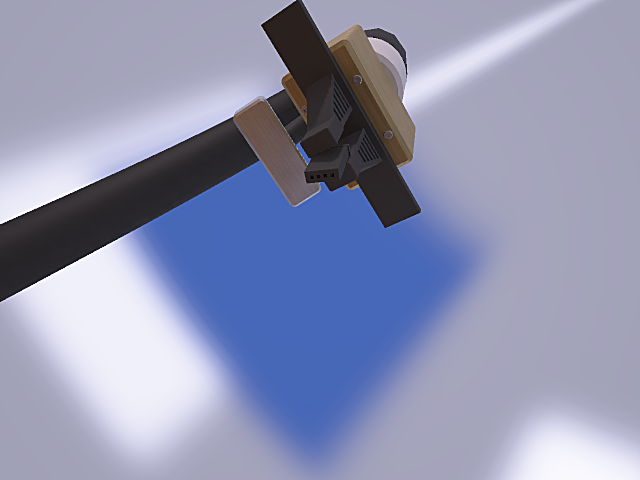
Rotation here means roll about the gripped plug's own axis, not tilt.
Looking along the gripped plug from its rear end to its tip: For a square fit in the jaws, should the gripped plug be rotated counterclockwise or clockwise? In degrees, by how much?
Clockwise, 21°
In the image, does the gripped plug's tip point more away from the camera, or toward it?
Toward
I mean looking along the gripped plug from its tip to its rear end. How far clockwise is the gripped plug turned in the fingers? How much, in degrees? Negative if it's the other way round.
21
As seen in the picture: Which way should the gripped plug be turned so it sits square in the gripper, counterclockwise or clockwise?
Counterclockwise
